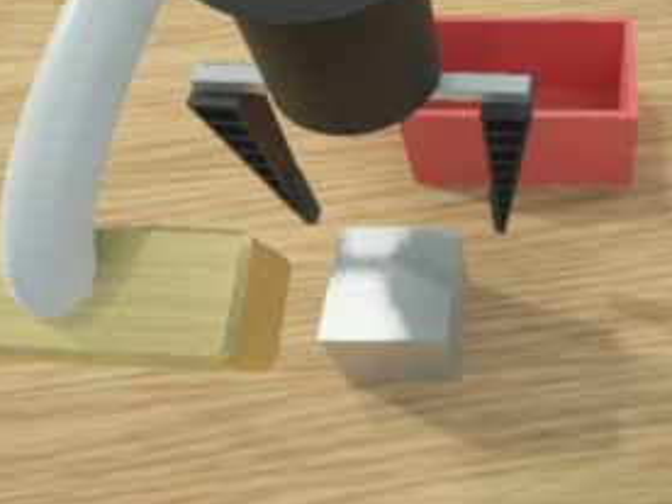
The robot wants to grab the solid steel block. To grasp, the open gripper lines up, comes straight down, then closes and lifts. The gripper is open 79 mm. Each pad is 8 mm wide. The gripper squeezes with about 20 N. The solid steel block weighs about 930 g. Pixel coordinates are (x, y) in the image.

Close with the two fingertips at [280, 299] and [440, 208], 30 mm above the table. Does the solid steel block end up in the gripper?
No
